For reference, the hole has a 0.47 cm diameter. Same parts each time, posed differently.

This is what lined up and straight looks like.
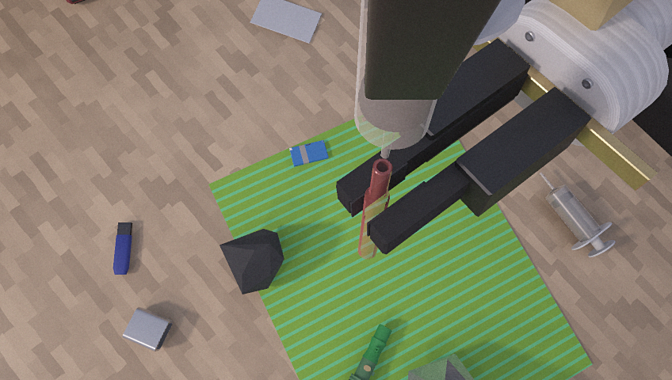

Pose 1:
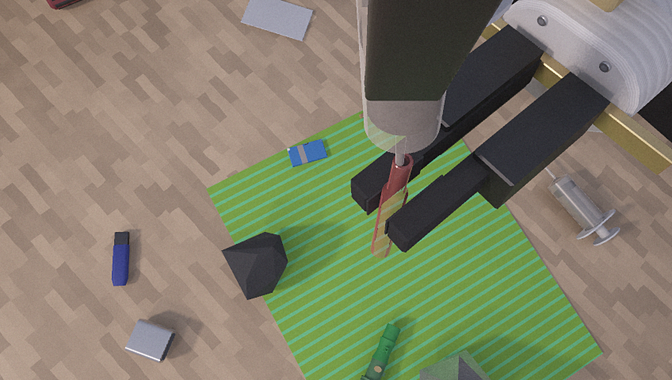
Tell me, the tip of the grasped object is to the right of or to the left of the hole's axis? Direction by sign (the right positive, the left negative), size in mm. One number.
-1.1

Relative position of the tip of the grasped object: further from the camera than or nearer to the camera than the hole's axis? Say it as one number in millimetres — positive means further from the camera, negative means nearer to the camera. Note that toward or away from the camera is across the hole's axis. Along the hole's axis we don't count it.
-1.6
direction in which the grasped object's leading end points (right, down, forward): [0.09, 0.48, 0.87]

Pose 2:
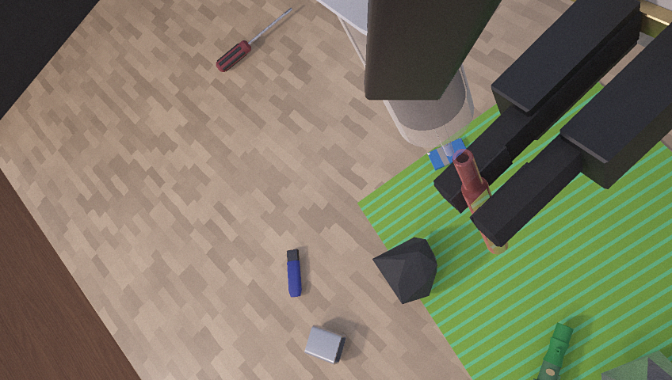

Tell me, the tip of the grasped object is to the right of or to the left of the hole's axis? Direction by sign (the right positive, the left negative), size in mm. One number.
-3.4

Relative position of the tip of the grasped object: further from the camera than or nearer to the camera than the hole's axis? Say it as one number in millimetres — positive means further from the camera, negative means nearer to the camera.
-1.1
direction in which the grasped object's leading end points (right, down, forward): [0.39, 0.43, 0.81]
